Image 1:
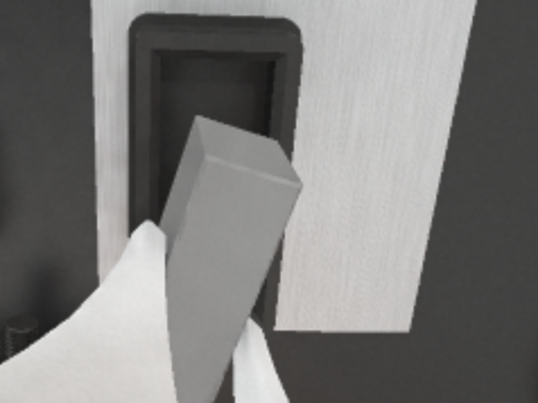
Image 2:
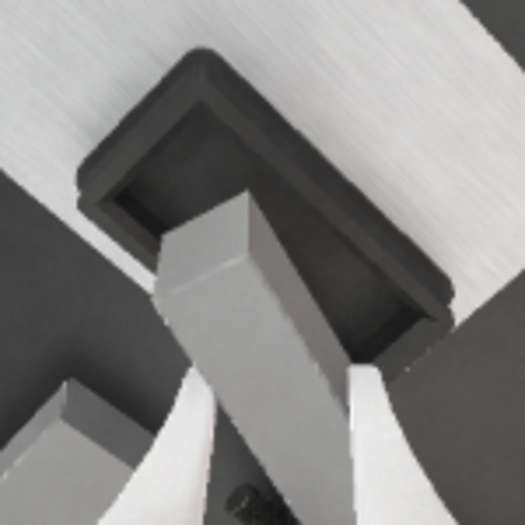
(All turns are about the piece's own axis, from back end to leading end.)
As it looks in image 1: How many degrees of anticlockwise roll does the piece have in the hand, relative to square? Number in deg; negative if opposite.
29

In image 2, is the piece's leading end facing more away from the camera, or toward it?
away

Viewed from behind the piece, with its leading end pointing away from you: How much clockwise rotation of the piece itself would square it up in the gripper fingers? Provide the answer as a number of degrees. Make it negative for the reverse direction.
29

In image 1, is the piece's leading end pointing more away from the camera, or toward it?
away
